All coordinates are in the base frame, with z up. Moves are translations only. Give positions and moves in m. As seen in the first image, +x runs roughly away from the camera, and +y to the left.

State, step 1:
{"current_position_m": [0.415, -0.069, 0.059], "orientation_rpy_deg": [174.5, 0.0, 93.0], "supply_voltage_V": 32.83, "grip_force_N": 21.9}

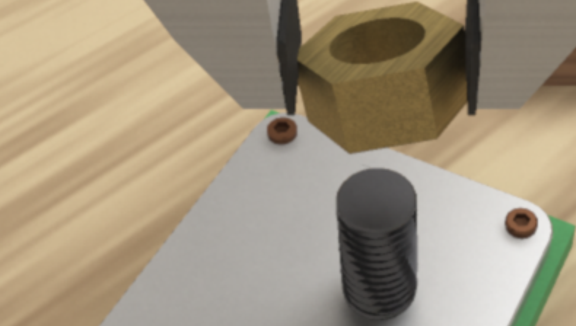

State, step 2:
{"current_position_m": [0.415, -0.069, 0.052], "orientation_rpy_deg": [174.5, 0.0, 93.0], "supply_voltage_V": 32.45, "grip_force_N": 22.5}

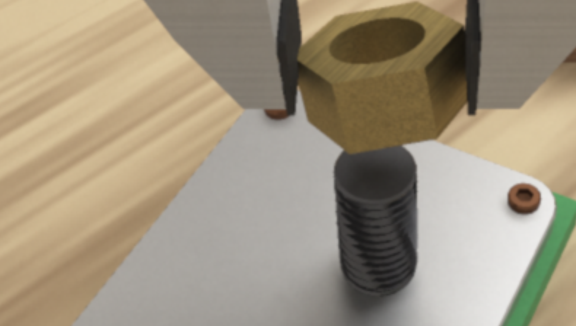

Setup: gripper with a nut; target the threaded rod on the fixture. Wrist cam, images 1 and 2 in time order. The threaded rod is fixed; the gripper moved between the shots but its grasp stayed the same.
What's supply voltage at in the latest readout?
32.45 V
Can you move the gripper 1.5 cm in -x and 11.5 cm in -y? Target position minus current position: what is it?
[-0.015, -0.115, 0.000]
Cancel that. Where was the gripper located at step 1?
[0.415, -0.069, 0.059]
